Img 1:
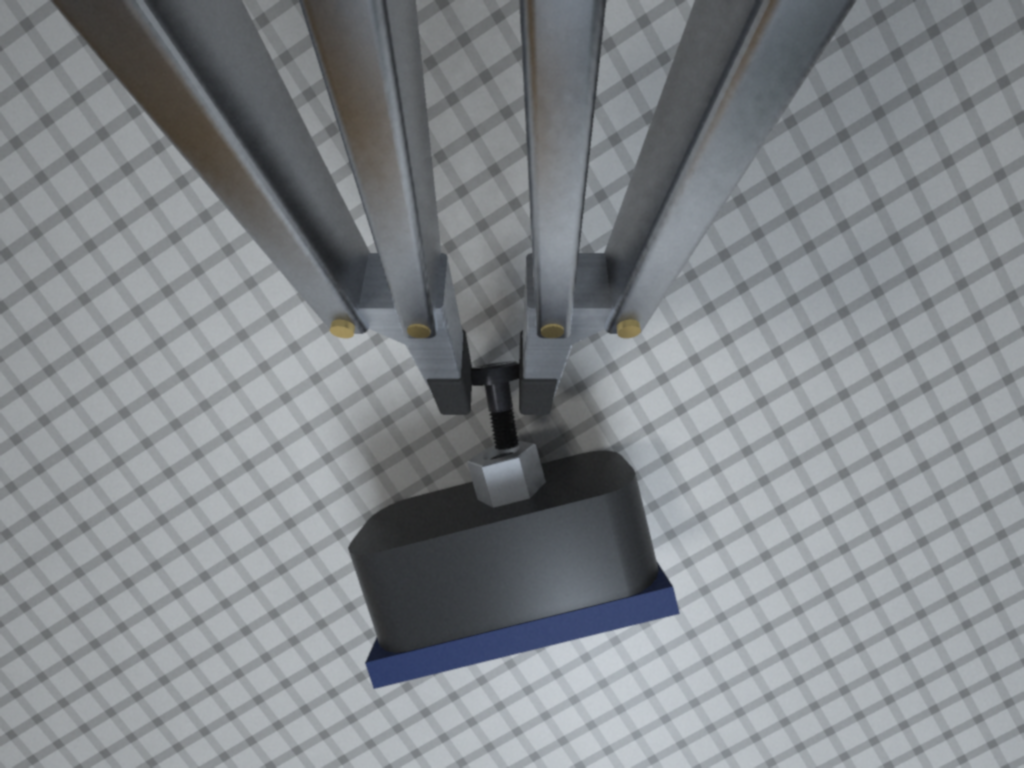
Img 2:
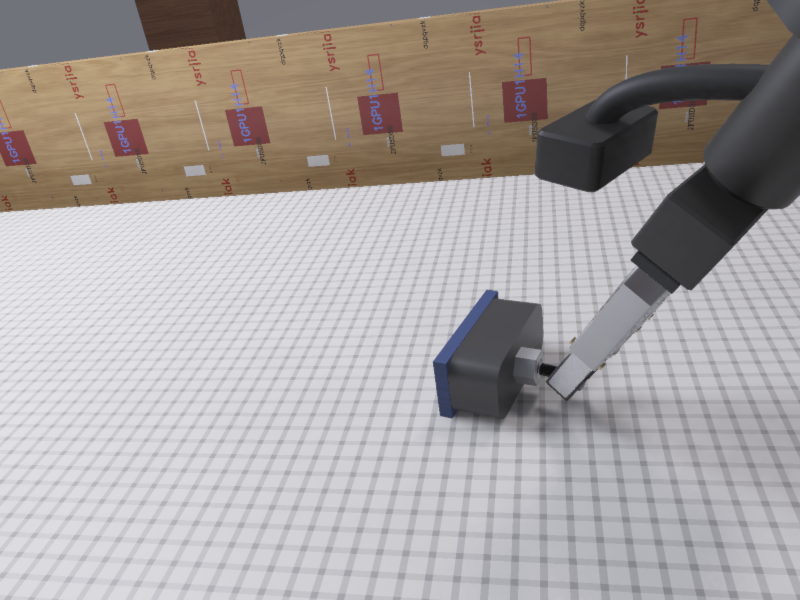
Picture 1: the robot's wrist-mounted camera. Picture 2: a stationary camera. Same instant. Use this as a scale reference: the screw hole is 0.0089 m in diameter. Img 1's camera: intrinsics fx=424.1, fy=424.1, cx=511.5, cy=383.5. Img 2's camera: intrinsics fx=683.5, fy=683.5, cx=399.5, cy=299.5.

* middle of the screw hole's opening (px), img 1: x=500, y=452
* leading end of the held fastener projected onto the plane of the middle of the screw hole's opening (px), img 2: x=538, y=368
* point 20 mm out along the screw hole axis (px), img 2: x=572, y=373
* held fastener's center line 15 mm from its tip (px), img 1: x=499, y=399
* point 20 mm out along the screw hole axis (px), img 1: x=484, y=392
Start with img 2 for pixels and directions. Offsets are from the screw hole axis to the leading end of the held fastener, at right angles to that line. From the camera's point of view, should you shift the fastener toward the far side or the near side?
The far side
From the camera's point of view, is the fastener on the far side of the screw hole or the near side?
The near side
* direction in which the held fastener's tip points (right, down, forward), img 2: [-0.83, -0.16, 0.53]
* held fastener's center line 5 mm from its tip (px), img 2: x=549, y=370
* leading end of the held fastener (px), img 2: x=541, y=368
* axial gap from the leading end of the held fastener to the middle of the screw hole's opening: 1.7 mm
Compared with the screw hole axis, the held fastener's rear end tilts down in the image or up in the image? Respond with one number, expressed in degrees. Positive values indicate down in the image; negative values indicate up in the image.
3
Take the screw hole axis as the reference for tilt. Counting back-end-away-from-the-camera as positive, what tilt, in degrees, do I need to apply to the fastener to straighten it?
5 degrees
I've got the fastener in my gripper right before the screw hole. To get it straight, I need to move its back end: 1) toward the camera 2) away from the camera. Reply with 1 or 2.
2
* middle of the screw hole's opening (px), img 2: x=539, y=368
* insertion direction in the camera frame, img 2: [-0.88, -0.11, 0.45]
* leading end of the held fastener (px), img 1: x=507, y=446
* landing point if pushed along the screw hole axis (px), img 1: x=508, y=451
